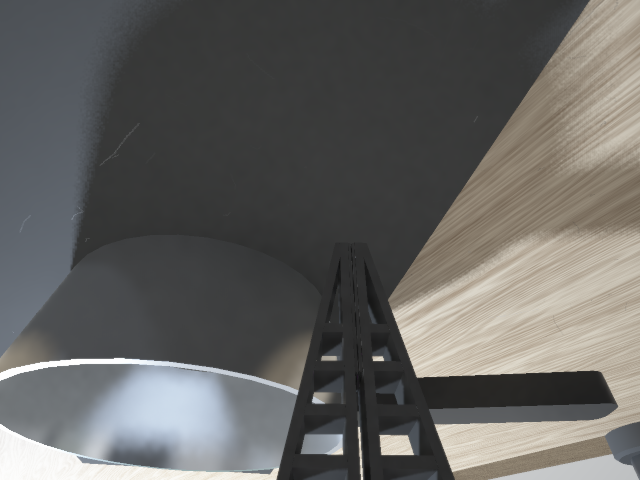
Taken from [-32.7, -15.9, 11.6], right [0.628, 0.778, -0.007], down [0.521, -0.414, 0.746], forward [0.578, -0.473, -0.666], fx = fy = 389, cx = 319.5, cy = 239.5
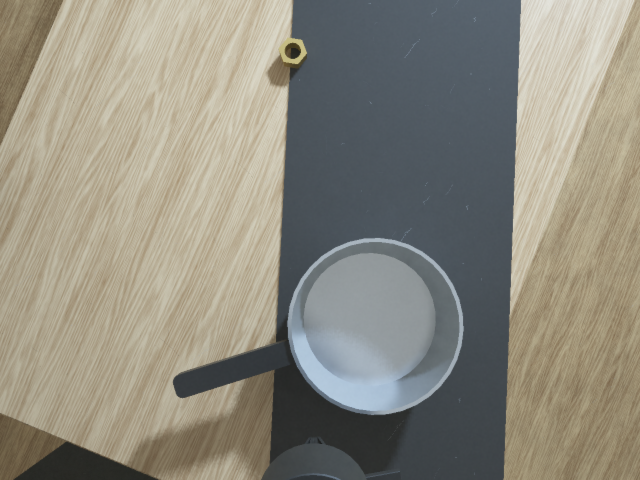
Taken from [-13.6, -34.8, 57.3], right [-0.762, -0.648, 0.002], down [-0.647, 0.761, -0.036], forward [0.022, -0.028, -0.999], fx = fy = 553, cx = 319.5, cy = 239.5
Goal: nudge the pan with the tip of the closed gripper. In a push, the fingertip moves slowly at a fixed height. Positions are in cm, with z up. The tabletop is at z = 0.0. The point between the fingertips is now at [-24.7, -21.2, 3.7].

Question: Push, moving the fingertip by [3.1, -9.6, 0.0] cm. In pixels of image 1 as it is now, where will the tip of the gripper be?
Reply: [224, 367]

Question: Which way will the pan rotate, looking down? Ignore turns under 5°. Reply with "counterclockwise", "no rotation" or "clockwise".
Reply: no rotation

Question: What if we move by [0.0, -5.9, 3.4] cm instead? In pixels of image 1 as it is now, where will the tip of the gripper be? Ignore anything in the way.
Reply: [208, 405]

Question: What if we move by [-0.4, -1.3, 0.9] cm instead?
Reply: [307, 288]

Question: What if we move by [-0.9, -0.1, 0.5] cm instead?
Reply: [331, 254]

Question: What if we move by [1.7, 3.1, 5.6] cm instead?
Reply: [526, 443]
